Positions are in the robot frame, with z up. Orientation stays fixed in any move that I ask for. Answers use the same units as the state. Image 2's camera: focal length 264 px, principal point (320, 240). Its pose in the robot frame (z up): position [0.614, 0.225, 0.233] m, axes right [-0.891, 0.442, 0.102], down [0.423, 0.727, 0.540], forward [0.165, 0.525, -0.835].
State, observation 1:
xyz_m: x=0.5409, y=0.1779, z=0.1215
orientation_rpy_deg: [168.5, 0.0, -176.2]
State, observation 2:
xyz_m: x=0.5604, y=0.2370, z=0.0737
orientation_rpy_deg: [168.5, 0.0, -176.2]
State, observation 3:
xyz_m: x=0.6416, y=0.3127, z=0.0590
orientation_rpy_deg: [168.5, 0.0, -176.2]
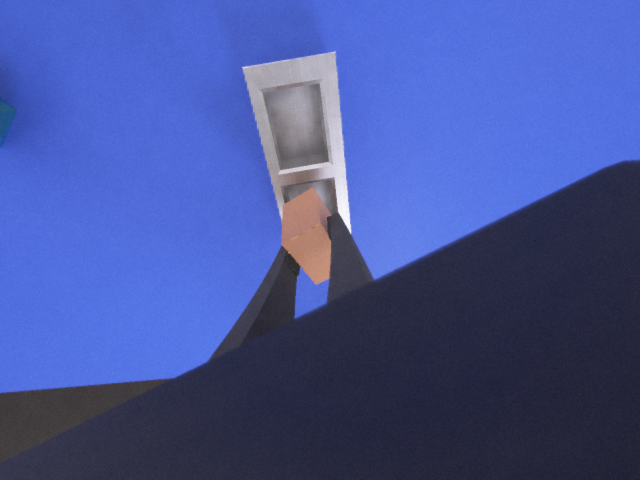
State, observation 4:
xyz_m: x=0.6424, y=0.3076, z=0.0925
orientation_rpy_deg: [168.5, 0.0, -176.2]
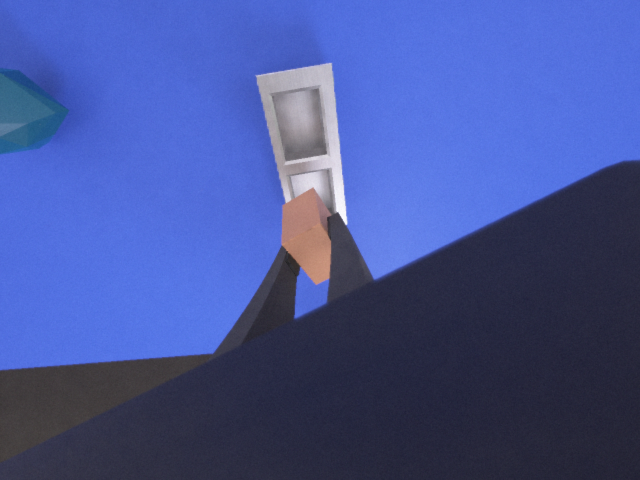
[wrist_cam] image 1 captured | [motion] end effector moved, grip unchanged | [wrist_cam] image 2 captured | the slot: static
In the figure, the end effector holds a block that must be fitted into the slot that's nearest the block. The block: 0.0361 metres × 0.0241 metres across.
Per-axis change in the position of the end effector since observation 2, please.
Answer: x=0.0820, y=0.0706, z=0.0188
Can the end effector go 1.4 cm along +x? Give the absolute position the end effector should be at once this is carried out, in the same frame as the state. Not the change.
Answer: x=0.6564, y=0.3076, z=0.0925
